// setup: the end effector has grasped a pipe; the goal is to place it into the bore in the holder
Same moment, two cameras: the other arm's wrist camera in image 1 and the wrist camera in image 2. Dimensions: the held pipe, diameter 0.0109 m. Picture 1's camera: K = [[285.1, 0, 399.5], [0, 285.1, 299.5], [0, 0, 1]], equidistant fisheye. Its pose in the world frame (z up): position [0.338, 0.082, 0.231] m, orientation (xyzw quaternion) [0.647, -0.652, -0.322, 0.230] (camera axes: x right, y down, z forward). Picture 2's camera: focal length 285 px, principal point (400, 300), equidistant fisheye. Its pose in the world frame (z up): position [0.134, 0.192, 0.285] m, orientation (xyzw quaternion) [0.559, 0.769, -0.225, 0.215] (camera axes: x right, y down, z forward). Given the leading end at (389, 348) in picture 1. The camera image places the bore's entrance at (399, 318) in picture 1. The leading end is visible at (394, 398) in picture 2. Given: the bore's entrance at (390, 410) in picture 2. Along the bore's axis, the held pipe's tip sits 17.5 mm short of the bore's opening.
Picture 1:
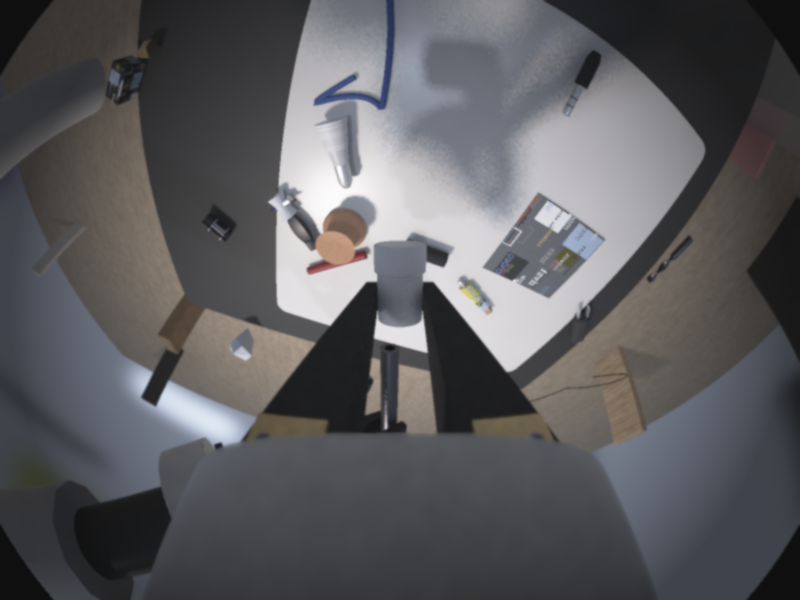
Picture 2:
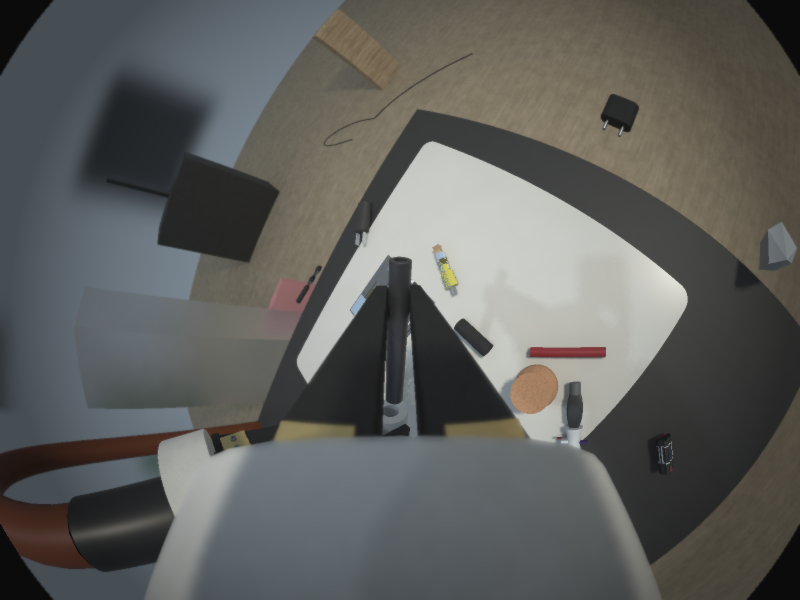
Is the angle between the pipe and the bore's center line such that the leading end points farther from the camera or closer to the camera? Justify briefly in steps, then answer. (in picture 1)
Leading end at (389, 348)
50 mm back along its center line: (389, 412)
If it were straight, that would be at (391, 414)
The difference has a component of 2.2 px farther from the camera
At about 1.02 px/mm, that's 2.2 / 1.02 = 2.2 mm
Its rear end leans asin(2.2 / 50) = 3° that way, so its leading end points closer to the camera
So: closer

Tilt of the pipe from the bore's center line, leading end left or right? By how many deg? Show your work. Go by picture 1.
Leading end at (389, 348)
50 mm back along its center line: (389, 412)
If it were straight, that would be at (391, 414)
The difference has a component of 2.2 px left
At about 1.55 px/mm, that's 2.2 / 1.55 = 1.4 mm
Its rear end leans asin(1.4 / 50) = 2° that way, so its leading end points right
So: 2° right
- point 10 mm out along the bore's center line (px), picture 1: (399, 334)
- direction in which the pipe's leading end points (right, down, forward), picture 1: [0.03, -0.93, -0.38]
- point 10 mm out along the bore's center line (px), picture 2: (390, 400)
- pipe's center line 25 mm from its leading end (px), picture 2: (395, 367)
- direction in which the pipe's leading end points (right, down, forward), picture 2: [-0.04, 0.90, 0.42]
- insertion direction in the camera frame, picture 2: [0.01, 0.90, 0.43]
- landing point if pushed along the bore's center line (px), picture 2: (394, 416)
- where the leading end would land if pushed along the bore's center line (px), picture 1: (389, 319)
